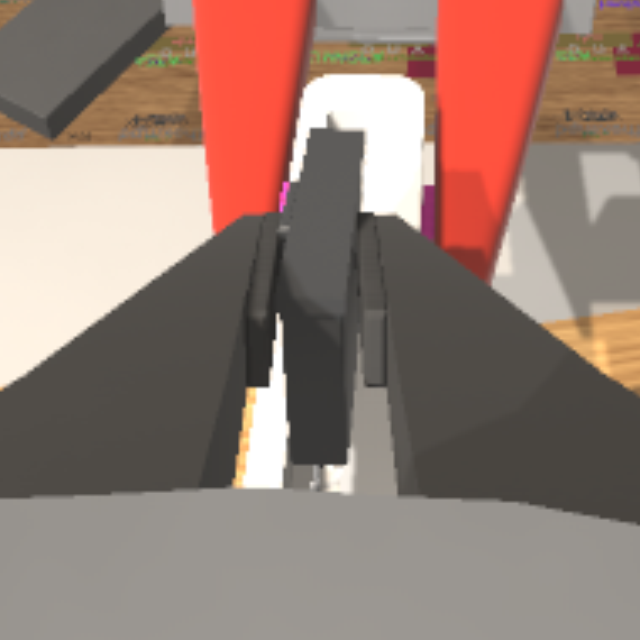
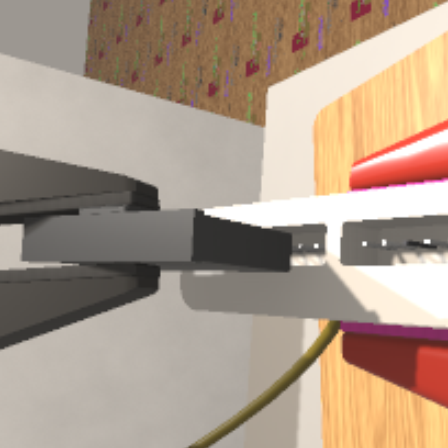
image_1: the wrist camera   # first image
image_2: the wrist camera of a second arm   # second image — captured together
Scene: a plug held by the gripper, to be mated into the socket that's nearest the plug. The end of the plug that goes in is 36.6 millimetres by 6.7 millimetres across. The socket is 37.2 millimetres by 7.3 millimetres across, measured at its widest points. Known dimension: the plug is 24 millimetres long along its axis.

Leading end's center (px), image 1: [330, 367]
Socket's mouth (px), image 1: [320, 386]
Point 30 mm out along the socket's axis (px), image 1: [308, 224]
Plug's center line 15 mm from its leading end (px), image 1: [326, 269]
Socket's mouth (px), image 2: [256, 247]
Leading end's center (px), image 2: [211, 253]
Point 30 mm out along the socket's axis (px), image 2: [103, 227]
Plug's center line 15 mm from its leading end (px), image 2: [146, 244]
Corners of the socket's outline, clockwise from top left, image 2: [201, 231], [327, 222], [325, 265], [198, 266]
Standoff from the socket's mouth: 7.9 mm
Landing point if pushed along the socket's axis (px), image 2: [245, 257]
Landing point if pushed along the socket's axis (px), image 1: [332, 405]
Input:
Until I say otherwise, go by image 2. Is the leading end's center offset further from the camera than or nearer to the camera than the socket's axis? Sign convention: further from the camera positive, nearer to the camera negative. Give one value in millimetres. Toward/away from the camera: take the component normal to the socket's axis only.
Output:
3.0
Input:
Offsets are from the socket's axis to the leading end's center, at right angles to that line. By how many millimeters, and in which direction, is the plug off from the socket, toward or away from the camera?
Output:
3.0 mm away from the camera
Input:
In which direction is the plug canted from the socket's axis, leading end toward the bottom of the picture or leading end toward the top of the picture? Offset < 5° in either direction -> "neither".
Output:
neither
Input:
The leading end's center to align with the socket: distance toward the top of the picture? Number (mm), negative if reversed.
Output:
2.2
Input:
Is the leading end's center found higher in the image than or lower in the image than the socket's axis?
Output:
Lower
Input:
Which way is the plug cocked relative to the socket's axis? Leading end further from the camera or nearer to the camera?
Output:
Further
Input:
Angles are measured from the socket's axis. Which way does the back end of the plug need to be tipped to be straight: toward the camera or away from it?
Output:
The back end needs to be tipped away from the camera.
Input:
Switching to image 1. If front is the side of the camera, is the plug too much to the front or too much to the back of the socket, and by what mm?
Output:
Too much to the front, 3.4 mm.
